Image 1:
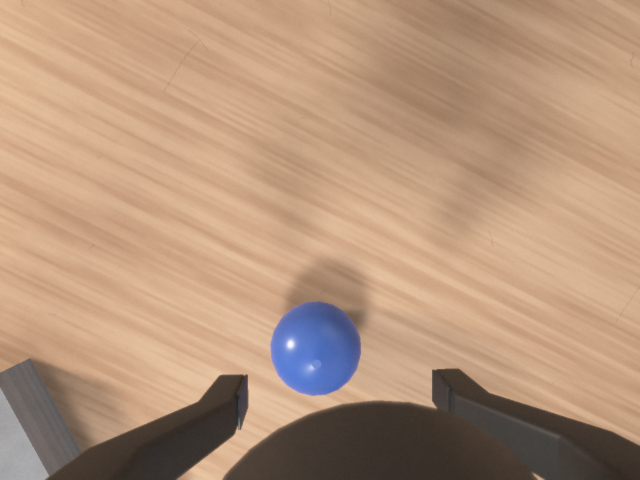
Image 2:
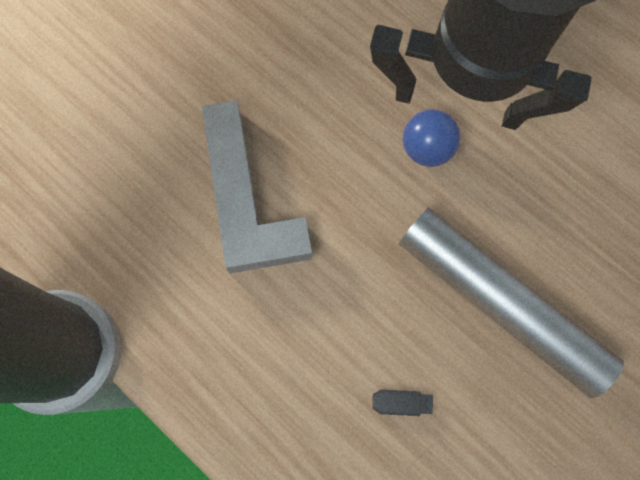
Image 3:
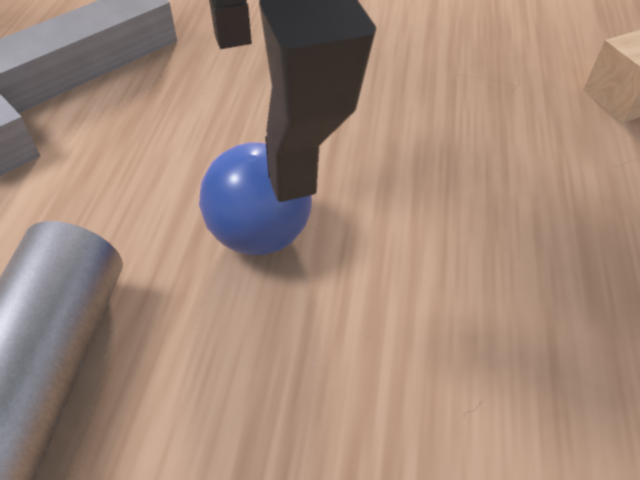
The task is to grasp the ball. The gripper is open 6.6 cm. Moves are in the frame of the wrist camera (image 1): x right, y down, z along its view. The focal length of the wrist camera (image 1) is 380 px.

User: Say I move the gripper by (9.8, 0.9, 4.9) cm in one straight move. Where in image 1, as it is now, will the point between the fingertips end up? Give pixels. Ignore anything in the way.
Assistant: (537, 366)

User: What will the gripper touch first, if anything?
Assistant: Nothing
